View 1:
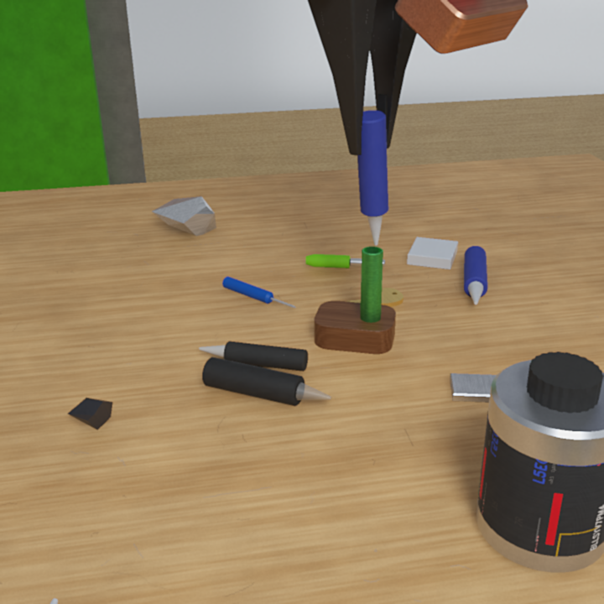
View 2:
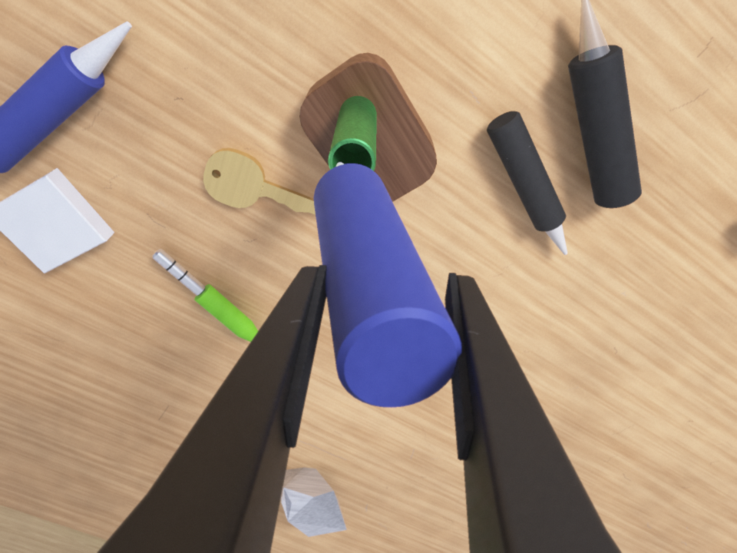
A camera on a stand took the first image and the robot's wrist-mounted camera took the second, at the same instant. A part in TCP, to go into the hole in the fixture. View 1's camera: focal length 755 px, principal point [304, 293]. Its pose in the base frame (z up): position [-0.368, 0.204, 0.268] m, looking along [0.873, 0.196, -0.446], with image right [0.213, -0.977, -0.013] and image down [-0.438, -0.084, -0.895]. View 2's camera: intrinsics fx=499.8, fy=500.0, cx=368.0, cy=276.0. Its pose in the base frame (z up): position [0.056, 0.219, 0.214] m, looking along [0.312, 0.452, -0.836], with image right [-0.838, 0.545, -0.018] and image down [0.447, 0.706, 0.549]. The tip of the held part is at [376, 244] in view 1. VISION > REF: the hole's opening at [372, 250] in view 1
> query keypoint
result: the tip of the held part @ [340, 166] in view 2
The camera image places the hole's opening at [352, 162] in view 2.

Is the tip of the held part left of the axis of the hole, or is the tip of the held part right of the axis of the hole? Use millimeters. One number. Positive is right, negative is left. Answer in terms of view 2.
-3.3
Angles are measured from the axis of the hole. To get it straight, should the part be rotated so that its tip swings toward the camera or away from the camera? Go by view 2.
Toward the camera
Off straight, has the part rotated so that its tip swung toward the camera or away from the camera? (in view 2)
Away from the camera
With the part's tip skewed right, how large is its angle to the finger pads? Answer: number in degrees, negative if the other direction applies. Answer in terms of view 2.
-12
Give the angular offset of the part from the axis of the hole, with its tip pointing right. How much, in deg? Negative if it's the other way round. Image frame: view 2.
-9
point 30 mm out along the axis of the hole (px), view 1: [373, 207]
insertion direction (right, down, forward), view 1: [0.01, 0.89, 0.45]
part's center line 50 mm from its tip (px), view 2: [362, 240]
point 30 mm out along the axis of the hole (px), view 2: [346, 205]
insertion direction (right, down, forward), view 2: [0.02, -0.55, 0.84]
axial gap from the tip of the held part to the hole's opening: 3.2 mm
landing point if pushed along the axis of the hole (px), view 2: [340, 162]
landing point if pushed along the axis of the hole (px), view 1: [375, 248]
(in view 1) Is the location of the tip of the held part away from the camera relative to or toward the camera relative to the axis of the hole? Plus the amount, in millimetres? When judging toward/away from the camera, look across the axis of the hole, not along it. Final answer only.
away, 2.6 mm
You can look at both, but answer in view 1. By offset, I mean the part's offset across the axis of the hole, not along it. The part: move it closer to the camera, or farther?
Closer
